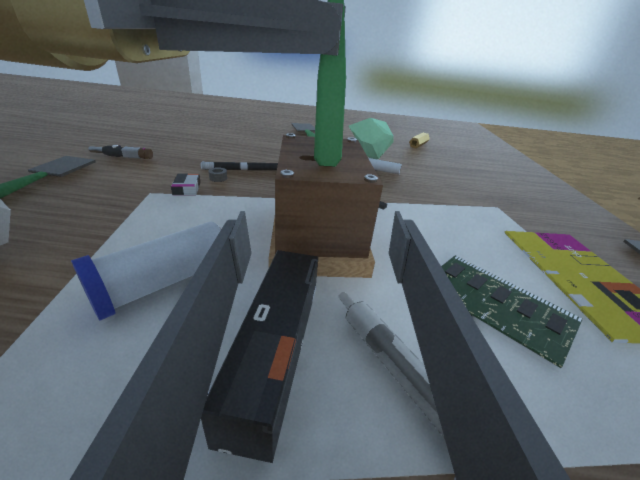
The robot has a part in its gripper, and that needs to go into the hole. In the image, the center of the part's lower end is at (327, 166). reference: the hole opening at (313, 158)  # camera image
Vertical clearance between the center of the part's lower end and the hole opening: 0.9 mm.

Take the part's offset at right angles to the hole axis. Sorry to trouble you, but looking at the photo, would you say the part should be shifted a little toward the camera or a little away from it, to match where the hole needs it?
away
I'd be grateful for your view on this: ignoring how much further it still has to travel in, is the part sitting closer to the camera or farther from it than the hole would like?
closer
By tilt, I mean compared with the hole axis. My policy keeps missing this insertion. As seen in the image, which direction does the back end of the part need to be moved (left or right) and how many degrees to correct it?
Right, 2 degrees
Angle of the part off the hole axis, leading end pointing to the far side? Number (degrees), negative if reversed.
-23
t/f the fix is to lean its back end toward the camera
true
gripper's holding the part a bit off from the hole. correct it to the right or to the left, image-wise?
to the left
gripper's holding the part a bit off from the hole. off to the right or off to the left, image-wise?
to the right
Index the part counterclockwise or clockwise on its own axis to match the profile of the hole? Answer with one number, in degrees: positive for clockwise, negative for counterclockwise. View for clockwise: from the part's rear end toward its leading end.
+1
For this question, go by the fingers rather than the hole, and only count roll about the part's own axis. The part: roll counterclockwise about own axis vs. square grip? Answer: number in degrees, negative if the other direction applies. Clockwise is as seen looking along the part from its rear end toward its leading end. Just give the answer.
+13
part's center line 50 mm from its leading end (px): (332, 68)
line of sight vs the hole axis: 72°
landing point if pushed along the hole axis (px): (327, 167)
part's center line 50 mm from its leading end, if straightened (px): (337, 61)
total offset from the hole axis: 1.61 cm
